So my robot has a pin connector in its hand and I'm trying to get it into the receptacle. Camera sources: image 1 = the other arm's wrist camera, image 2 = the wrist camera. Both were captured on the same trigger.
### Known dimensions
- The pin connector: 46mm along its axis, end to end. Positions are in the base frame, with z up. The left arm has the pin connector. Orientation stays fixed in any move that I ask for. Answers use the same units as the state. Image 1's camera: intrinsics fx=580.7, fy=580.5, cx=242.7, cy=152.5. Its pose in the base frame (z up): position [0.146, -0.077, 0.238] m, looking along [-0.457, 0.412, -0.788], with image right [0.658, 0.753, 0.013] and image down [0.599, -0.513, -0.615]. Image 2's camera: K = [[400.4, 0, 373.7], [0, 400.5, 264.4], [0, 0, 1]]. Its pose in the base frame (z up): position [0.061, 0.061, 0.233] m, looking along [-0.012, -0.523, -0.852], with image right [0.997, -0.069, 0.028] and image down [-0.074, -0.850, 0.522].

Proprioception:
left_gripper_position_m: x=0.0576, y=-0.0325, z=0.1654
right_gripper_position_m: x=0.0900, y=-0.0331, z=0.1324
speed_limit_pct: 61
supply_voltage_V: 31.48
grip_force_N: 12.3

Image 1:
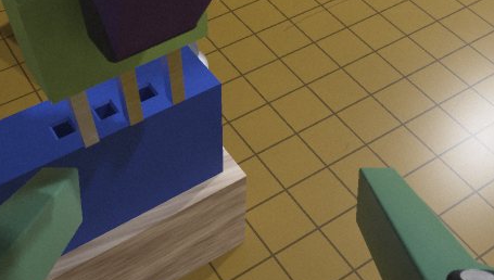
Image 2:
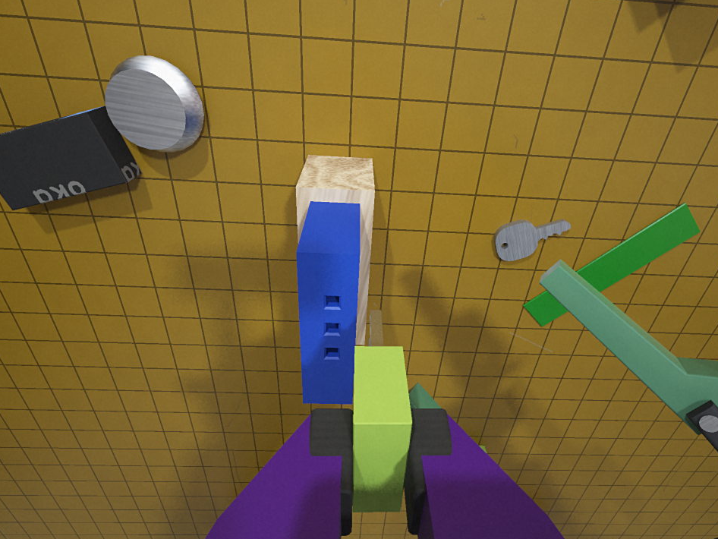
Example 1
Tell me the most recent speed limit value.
61%
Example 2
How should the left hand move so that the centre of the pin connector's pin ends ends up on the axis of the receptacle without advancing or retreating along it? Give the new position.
x=0.0425, y=-0.0331, z=0.1654
